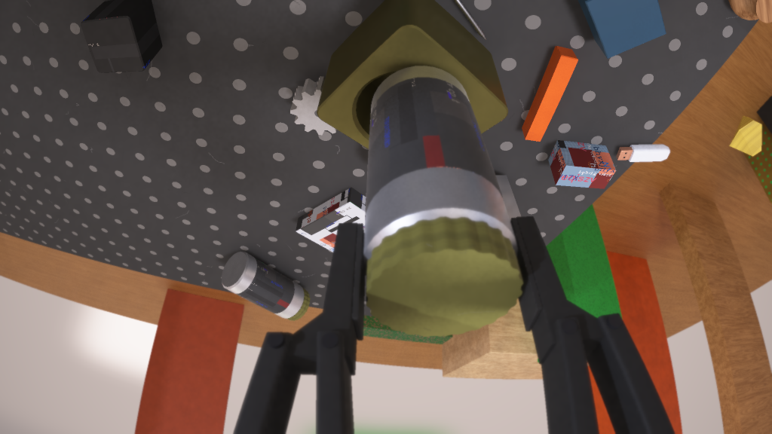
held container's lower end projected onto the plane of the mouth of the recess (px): x=419, y=103
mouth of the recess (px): x=405, y=114
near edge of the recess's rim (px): x=403, y=73
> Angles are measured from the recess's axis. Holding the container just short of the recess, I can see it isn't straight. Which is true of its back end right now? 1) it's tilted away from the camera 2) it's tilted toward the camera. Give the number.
2
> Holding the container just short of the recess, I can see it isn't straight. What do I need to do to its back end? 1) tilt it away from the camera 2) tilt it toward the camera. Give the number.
1
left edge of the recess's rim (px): x=355, y=115
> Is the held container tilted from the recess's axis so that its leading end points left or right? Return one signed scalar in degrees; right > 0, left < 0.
-3
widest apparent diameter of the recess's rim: 99 px
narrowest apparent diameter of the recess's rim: 75 px
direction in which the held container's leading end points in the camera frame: [0.00, -0.71, 0.71]
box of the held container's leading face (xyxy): [375, 68, 464, 145]
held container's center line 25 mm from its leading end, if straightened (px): x=421, y=141
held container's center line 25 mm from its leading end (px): x=423, y=134
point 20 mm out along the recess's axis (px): x=405, y=139
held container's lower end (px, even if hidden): x=420, y=108
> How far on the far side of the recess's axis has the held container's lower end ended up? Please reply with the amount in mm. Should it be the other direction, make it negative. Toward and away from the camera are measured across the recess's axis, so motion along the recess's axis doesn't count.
-7.7
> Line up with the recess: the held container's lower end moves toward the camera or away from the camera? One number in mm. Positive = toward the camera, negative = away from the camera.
-7.7
